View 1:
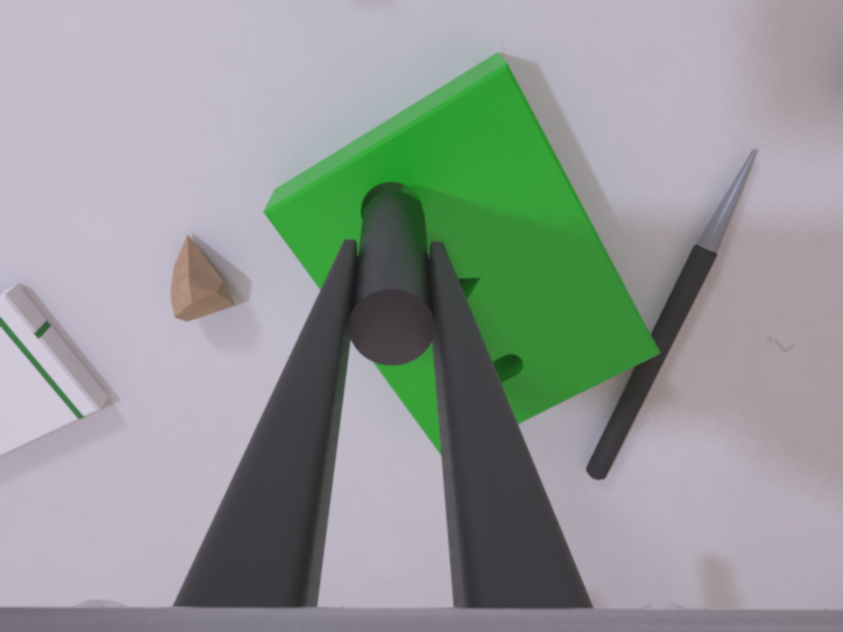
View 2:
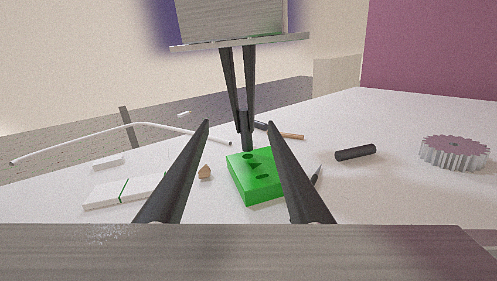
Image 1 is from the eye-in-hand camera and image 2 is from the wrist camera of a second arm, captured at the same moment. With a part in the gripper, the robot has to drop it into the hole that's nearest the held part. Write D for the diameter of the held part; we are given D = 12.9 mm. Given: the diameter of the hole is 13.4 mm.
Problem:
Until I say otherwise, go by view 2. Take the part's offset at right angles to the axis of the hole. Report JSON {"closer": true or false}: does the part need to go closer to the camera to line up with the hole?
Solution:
{"closer": true}

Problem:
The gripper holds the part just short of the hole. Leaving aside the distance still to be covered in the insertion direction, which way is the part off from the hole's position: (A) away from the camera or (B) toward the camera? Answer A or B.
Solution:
A

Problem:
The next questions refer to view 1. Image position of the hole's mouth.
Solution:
(391, 211)

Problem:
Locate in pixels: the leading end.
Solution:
(394, 220)

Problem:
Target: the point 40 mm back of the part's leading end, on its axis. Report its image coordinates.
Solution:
(392, 304)

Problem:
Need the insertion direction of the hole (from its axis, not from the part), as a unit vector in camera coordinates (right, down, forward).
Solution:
[-0.03, -0.44, 0.90]

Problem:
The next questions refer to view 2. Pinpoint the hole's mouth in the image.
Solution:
(247, 156)

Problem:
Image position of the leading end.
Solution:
(247, 149)

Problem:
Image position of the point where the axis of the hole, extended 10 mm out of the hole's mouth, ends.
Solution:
(246, 148)

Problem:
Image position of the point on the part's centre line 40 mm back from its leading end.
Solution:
(244, 116)

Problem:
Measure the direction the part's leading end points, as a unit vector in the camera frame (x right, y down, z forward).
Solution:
[0.09, 0.91, 0.40]

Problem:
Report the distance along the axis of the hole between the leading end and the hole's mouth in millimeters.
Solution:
8 mm

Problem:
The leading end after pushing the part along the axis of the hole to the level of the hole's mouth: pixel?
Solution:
(248, 155)

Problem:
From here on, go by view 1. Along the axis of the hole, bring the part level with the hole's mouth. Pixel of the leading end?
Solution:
(394, 207)
